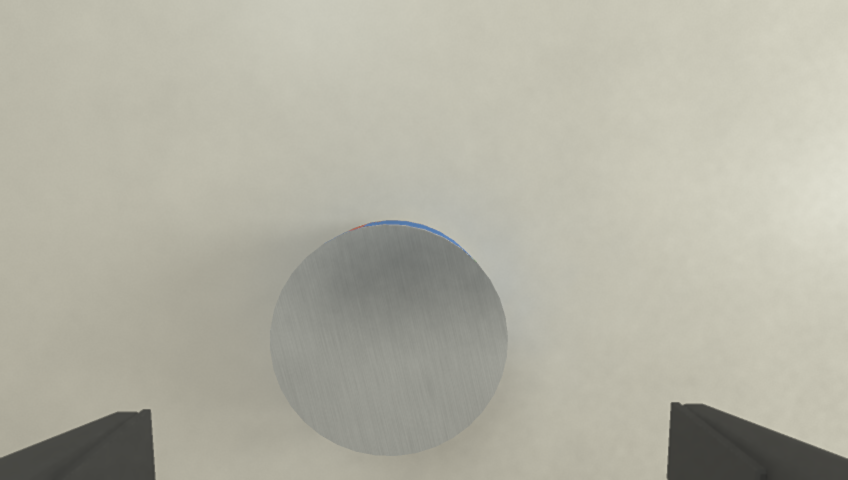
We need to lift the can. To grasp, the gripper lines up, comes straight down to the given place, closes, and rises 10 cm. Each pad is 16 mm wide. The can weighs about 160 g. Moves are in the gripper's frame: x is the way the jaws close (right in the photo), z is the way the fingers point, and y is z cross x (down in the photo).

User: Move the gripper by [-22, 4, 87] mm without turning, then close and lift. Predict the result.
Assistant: A finger hits the can on the way in.

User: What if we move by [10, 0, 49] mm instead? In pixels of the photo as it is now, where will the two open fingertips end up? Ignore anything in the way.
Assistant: [284, 354] and [607, 351]

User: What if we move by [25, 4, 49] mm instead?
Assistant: [330, 367] and [653, 363]

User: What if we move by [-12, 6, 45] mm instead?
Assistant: [205, 380] and [540, 376]

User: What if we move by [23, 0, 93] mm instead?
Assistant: [347, 315] and [590, 313]

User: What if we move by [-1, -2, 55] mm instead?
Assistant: [252, 342] and [564, 339]

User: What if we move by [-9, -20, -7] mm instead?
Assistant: [73, 363] and [645, 357]

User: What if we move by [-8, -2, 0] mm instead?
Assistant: [111, 437] and [627, 429]
